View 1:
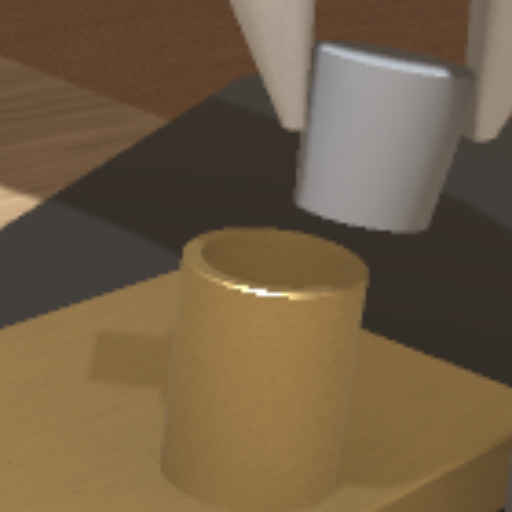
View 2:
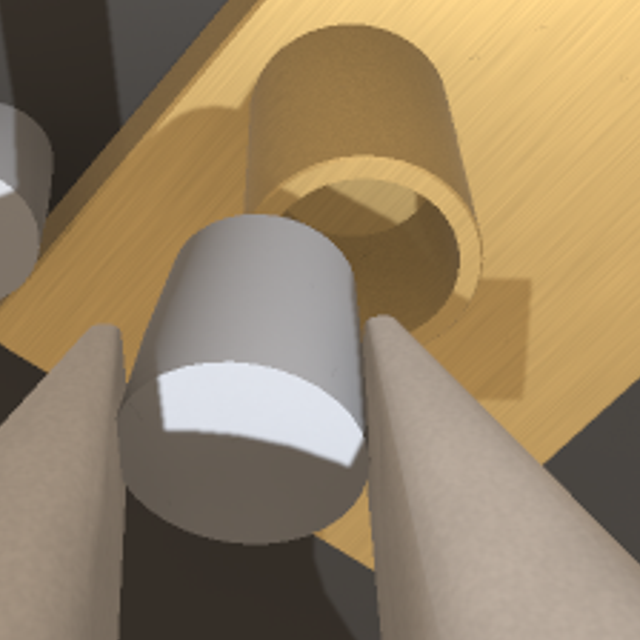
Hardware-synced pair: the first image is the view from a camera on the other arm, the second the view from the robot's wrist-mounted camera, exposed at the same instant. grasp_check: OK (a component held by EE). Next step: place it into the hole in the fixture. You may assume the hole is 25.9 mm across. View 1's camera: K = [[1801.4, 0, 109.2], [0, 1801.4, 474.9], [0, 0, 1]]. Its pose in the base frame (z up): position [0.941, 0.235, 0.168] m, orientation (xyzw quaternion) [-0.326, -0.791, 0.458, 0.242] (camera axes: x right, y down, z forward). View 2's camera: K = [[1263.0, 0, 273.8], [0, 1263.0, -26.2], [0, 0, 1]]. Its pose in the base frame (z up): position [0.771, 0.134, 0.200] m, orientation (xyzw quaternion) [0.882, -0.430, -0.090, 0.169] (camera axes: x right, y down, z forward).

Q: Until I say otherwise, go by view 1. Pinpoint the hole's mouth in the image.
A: [275, 259]
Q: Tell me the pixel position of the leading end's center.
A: [360, 212]
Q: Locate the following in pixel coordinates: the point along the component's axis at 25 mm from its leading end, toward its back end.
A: [394, 62]
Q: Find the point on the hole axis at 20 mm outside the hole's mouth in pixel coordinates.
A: [290, 147]
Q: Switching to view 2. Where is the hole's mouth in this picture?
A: [361, 263]
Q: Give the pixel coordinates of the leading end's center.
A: [263, 287]
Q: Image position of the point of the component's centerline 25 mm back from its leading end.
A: [240, 452]
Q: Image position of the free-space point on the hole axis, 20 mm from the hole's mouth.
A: [370, 363]
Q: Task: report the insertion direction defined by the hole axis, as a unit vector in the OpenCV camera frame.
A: [0.01, -0.38, 0.93]
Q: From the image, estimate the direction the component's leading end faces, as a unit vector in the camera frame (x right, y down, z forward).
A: [0.09, -0.47, 0.88]
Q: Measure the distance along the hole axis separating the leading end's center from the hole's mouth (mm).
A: 11.6 mm
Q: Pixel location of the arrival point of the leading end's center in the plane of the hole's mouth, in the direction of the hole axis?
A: [265, 234]
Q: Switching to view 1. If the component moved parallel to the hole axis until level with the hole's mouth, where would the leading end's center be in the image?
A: [350, 276]
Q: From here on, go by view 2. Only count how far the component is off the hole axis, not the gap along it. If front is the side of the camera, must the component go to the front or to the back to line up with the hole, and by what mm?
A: To the back, 4.9 mm.
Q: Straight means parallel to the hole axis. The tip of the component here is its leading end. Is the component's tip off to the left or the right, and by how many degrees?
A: The right, 5°
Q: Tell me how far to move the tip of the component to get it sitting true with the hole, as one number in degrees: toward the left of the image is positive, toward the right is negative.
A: 5°
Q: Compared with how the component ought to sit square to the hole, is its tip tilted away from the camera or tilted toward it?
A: Toward it
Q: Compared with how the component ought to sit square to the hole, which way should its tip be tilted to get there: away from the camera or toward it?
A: Away from the camera
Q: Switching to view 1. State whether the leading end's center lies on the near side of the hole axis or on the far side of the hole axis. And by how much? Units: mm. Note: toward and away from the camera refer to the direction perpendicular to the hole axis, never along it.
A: near side, 3.5 mm
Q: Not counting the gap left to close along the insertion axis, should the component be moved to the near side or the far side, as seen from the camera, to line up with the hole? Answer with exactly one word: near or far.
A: far
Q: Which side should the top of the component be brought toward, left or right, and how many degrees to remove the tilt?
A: Left, 4°
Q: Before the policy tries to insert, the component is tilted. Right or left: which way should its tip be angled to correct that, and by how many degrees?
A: Right, 4 degrees
